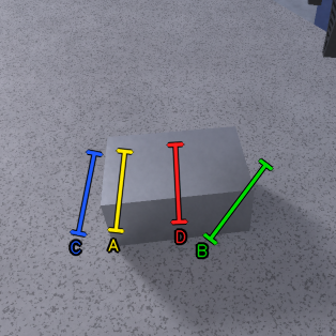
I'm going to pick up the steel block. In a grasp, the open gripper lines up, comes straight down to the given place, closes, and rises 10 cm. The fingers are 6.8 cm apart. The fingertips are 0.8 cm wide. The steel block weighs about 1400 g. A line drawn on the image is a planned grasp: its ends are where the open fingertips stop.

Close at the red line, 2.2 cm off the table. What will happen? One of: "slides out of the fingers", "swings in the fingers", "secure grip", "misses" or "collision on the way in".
secure grip
